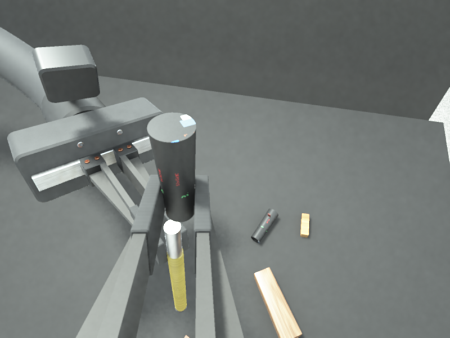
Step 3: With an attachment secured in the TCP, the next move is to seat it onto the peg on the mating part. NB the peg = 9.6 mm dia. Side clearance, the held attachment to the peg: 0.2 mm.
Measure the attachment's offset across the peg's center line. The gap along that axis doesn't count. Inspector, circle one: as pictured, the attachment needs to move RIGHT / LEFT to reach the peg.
Left
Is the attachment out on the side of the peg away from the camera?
No
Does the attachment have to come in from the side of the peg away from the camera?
No
